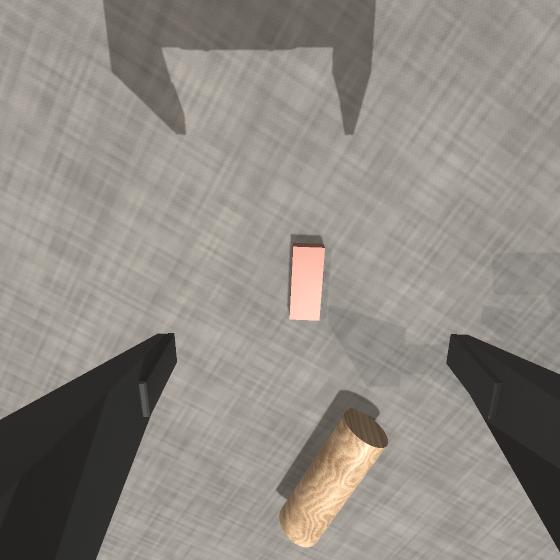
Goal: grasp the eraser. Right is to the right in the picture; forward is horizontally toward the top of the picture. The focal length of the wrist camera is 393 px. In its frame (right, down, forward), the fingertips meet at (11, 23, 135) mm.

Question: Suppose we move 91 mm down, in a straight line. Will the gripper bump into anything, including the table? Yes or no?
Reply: No
